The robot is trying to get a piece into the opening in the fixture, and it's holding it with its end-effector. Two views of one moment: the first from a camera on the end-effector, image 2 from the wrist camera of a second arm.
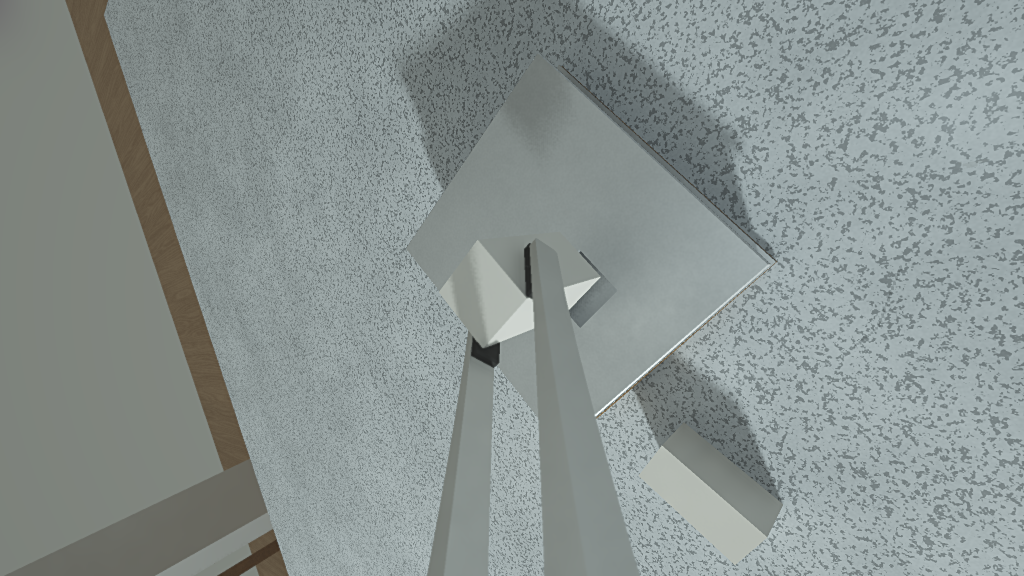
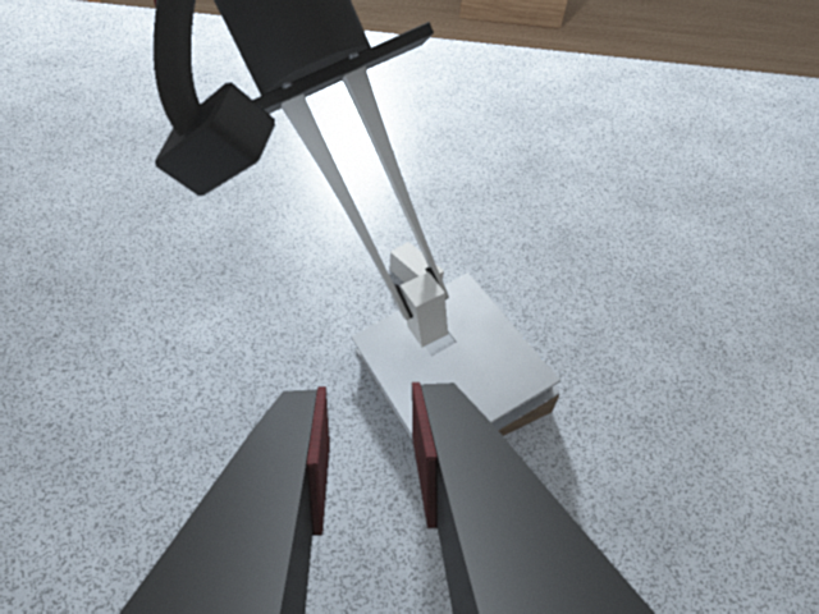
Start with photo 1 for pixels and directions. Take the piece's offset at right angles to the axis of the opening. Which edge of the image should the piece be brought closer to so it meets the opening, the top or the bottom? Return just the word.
bottom

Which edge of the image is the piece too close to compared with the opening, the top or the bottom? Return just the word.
top

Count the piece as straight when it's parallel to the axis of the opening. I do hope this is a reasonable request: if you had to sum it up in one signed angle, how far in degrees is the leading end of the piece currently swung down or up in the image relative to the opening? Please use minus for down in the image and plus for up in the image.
+3°

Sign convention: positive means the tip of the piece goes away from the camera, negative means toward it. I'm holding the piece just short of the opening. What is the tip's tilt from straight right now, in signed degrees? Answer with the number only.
-2

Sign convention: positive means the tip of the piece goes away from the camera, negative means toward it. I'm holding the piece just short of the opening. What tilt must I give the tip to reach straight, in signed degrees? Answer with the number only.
2

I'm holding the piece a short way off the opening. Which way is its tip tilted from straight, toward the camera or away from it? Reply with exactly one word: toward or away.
toward

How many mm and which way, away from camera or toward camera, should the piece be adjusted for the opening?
3.0 mm away from the camera.

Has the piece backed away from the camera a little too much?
No

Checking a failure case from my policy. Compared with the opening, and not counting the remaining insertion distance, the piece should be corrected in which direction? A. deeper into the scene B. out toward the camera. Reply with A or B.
A
